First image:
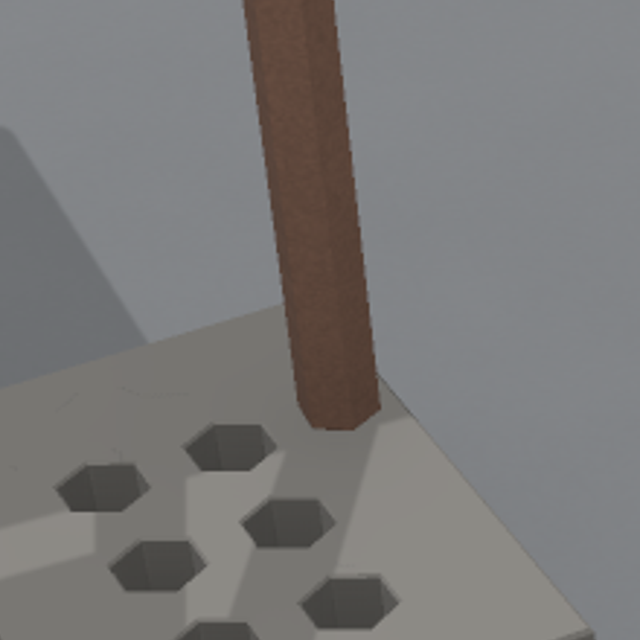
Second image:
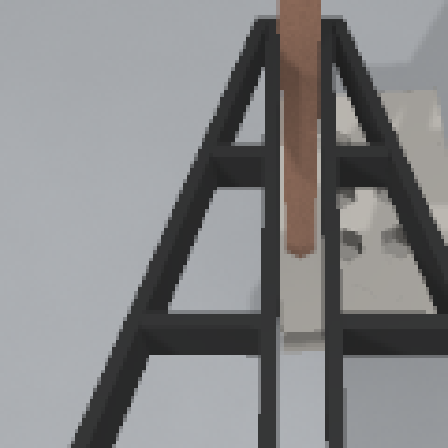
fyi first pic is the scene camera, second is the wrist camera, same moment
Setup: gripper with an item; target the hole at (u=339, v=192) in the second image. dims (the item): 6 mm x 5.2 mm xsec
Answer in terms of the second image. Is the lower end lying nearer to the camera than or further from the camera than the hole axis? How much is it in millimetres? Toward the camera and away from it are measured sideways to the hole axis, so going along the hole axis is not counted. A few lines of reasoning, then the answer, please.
The second image: lower end at (300, 244), hole at (339, 192)
The first image: lower end at (339, 411), hole at (288, 521)
Let g be the gap along the axis, d the offset away from the second image's camera, and s the offset to the right in the second image
s ≈ -6.8 mm
In the second image it looks -10.0 mm out along the axis: 0.44 g + 0.9 d + 0.04 s = -10.0
In the first image it looks 7.2 mm out along the axis: 0.81 g - 0.58 d - 0.1 s = 7.2
Solving: g = 0.2 mm, d = -10.9 mm
So: nearer, 10.9 mm

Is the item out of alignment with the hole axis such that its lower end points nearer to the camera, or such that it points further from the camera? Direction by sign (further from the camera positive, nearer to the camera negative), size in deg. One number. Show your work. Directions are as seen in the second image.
If it were straight, the item would be seen about 23° from end-on
It's seen about 25° from end-on
Its tail end leans 25 - 23 = 2° further from the camera, so its lower end points nearer to the camera
So: -2

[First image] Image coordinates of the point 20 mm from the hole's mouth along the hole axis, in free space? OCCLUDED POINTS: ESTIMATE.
(249, 270)

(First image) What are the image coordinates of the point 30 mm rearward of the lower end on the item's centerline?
(292, 38)

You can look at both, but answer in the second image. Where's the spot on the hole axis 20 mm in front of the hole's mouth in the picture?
(344, 139)

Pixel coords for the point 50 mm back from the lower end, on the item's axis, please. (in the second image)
(299, 86)

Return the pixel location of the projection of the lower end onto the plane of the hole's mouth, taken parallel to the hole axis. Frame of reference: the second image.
(300, 245)

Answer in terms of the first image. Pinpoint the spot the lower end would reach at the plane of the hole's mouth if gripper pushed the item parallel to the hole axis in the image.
(340, 414)
